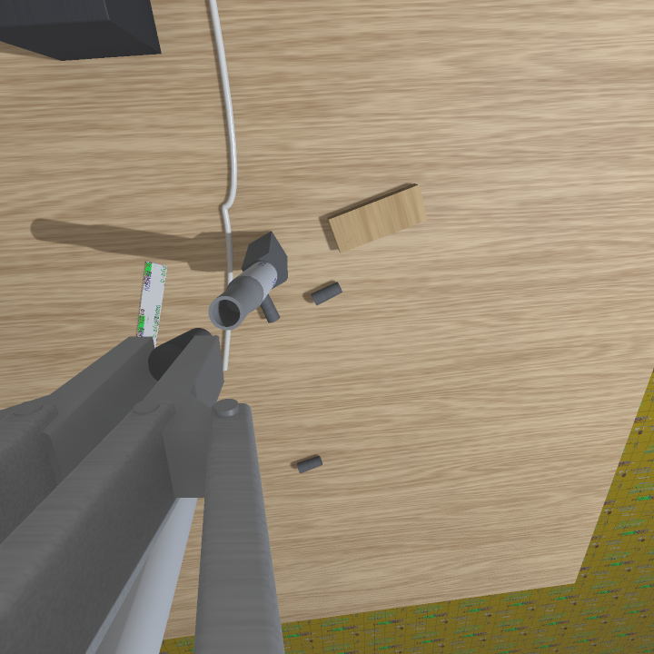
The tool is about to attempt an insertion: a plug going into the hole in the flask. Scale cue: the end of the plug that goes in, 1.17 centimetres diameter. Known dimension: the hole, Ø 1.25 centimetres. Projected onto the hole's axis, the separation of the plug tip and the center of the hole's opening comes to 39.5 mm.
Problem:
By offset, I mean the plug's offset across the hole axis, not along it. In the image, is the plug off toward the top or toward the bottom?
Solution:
Bottom
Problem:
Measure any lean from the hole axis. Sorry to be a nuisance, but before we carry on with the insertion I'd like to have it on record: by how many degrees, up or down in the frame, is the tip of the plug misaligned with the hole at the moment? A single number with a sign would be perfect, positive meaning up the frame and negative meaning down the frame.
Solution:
-5°
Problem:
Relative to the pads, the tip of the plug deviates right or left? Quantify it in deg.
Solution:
0 degrees
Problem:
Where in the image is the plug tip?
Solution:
[199, 342]
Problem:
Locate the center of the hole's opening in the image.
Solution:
[226, 313]
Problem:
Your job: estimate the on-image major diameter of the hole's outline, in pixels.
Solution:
29 px
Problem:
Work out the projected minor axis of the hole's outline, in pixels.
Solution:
26 px
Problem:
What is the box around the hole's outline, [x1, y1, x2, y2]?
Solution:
[212, 299, 240, 326]
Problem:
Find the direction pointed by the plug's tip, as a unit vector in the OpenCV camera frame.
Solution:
[0.00, -0.19, 0.98]
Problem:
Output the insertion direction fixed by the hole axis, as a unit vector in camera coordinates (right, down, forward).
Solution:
[0.00, -0.28, 0.96]
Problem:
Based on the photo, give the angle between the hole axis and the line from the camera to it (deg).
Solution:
20 degrees
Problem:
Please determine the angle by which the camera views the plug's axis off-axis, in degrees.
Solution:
22 degrees
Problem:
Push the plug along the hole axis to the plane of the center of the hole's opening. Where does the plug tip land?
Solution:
[226, 314]
